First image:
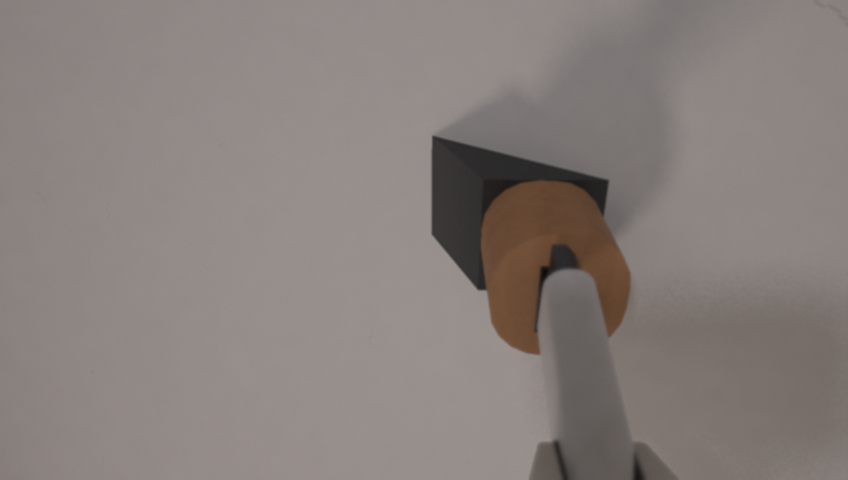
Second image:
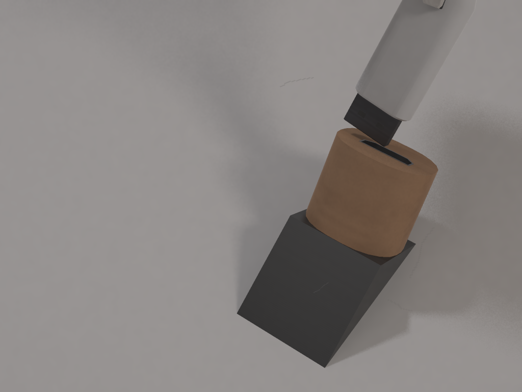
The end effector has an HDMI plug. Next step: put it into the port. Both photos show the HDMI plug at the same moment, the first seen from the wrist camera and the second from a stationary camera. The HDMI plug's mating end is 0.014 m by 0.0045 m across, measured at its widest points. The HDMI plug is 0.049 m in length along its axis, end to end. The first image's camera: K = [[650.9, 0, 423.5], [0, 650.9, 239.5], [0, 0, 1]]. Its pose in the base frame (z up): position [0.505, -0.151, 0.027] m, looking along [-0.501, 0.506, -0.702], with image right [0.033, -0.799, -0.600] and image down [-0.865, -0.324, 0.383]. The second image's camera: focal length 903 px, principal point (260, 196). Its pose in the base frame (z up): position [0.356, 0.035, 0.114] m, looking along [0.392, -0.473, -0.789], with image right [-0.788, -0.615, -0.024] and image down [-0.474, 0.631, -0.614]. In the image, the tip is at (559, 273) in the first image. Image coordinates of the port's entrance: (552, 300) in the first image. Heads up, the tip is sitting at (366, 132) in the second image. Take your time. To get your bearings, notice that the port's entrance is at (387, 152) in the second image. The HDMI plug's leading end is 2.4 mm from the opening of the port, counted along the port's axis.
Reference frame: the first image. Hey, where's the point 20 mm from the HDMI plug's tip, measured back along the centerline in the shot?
(572, 351)
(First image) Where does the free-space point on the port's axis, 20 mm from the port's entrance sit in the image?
(572, 365)
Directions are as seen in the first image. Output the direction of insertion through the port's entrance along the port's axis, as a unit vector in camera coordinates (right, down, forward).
[0.01, -0.48, 0.88]
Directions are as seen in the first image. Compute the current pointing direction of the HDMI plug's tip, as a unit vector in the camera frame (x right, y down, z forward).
[0.06, -0.60, 0.80]
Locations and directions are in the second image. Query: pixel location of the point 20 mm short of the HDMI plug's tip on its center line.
(401, 69)
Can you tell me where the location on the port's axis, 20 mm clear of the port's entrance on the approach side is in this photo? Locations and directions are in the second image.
(415, 84)
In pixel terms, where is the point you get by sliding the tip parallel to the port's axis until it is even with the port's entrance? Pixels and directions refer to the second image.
(363, 139)
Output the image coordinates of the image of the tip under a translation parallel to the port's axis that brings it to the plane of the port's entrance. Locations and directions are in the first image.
(557, 266)
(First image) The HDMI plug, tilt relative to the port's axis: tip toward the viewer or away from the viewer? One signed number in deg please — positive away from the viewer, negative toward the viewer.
-6.8
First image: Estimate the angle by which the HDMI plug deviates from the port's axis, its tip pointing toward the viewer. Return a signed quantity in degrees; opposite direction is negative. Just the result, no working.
6.8
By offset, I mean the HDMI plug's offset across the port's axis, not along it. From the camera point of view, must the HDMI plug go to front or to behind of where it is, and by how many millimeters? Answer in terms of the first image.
To behind, 7.2 mm
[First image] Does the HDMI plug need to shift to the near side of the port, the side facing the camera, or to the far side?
far
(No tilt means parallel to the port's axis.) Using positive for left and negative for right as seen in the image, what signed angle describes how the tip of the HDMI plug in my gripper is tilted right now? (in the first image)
-5.3°
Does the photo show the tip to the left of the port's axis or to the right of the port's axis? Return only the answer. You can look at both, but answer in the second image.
Left
